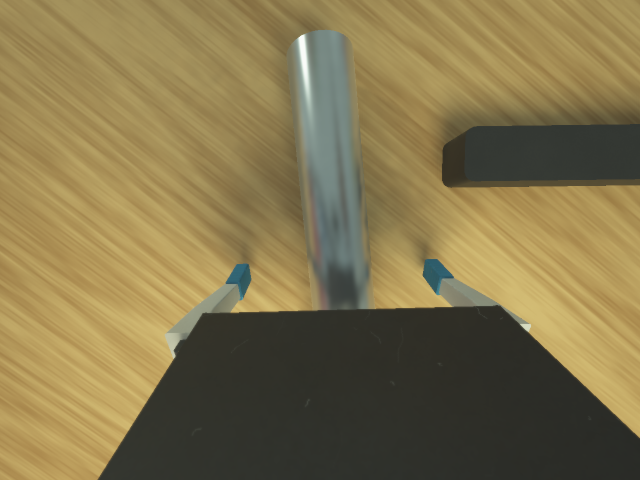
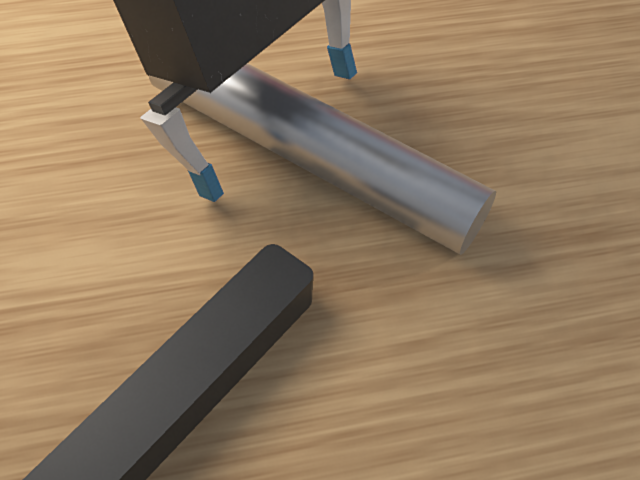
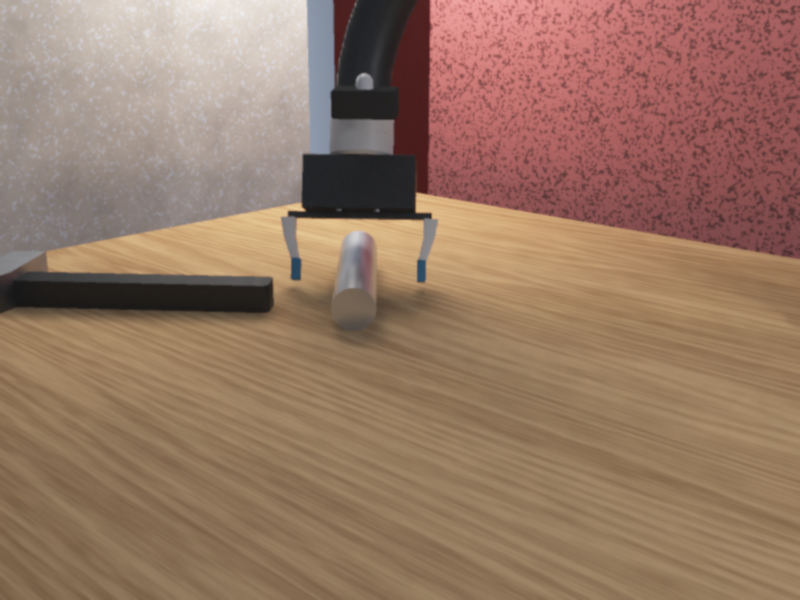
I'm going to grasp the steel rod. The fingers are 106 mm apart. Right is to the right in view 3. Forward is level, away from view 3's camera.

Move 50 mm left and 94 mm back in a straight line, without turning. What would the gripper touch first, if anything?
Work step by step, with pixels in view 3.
Path of the gripper's tip: [358, 280] to [291, 312]
Height above the table: 7 mm to 7 mm
After 48 mm, a finger hits the hammer at [259, 292].
Answer: The hammer
